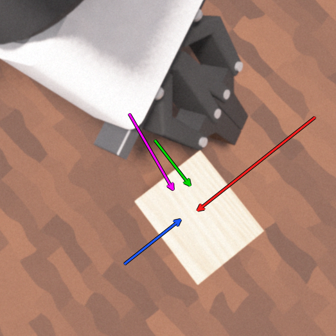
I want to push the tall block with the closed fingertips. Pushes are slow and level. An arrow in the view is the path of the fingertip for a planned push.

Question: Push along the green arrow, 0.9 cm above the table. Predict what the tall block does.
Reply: It slides, and turns clockwise by about 20° (seen from above).
